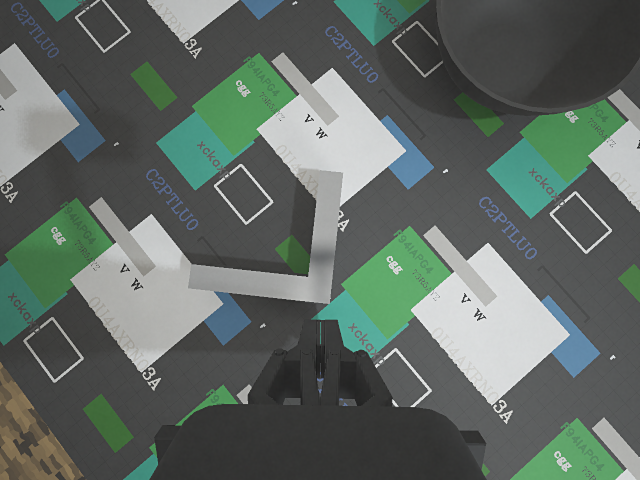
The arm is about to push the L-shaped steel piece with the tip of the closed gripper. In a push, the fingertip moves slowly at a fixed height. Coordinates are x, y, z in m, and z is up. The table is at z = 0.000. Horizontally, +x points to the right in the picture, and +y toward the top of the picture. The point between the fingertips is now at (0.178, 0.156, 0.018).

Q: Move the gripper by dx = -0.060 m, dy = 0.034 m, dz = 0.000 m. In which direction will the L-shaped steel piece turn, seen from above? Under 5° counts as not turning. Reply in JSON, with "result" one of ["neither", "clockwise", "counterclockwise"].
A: {"result": "clockwise"}

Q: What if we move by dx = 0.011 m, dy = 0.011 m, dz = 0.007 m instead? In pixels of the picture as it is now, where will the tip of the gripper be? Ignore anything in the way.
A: (336, 320)

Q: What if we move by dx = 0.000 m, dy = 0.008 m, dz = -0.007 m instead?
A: (320, 321)

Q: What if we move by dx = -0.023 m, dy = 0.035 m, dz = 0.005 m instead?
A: (287, 285)
